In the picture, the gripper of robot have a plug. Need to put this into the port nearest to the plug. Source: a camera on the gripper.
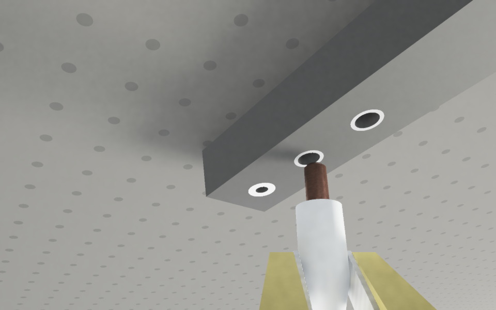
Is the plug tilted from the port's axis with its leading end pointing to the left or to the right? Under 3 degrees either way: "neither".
right

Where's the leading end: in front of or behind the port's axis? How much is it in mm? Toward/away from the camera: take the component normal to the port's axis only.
0.1 mm in front

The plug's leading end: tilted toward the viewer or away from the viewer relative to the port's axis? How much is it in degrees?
4.1 degrees toward

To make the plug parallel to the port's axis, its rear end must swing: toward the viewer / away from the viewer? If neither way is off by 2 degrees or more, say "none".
toward
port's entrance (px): [308, 158]
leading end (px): [314, 165]
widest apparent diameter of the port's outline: 23 px
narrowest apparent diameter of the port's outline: 12 px
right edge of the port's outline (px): [319, 155]
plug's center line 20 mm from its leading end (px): [321, 244]
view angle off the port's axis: 59.2 degrees
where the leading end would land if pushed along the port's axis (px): [312, 157]
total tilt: 10.1 degrees
